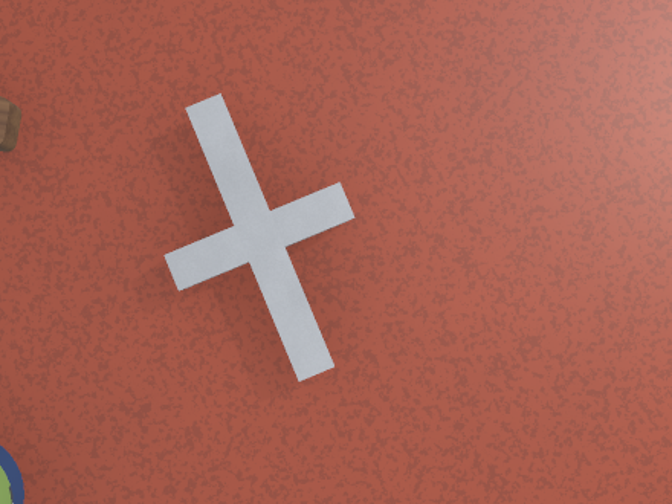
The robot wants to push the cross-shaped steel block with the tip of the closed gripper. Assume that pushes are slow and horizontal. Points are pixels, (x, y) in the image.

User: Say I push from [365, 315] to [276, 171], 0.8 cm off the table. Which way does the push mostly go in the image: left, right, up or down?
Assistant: up

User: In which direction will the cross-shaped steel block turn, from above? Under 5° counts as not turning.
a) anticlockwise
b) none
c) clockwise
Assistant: a
